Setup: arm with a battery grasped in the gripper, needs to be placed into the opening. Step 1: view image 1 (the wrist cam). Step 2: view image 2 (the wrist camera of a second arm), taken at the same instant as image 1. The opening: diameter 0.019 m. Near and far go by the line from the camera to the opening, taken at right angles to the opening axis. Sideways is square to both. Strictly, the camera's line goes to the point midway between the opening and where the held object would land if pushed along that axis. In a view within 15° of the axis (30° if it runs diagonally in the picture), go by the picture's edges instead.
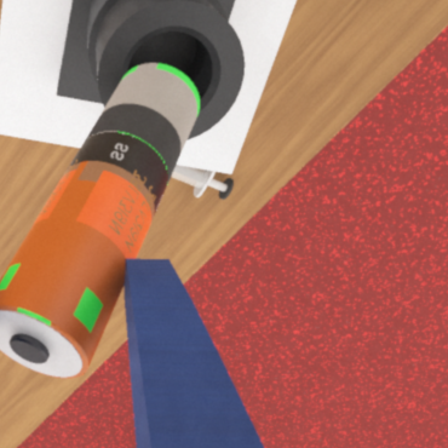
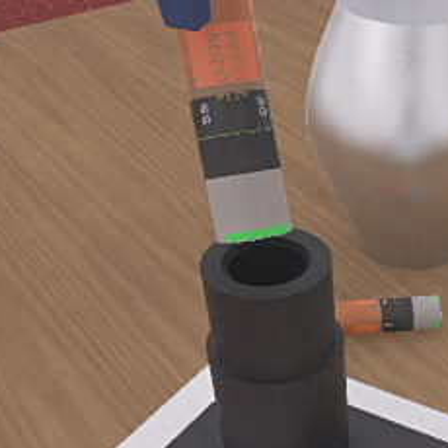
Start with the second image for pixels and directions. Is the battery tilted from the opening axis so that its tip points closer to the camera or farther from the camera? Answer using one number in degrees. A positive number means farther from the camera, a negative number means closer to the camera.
-27

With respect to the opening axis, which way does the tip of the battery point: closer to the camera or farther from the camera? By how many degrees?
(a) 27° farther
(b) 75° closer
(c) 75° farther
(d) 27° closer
d

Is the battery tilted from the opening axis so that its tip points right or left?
right

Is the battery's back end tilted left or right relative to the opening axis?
left

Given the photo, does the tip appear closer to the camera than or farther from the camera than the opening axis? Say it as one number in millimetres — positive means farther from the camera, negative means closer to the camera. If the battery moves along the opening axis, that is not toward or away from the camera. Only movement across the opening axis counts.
4.2

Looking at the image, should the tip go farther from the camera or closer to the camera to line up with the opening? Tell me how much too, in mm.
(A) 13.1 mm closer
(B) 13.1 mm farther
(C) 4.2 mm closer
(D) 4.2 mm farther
C

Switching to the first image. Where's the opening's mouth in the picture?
(170,76)

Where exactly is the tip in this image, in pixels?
(158,99)

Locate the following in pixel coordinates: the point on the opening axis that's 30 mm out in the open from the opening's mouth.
(192,128)

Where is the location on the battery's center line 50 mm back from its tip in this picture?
(69,270)

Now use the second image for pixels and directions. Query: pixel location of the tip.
(255,237)

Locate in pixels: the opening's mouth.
(266,260)

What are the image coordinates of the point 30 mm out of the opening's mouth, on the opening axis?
(252,144)

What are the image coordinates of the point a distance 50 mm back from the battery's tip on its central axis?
(212,14)

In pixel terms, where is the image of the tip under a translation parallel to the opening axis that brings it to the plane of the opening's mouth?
(257,252)

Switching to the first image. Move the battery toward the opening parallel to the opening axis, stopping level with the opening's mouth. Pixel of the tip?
(156,93)

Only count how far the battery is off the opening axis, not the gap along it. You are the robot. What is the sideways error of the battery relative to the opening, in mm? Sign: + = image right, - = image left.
-4.1 mm

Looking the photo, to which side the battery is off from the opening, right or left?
Left
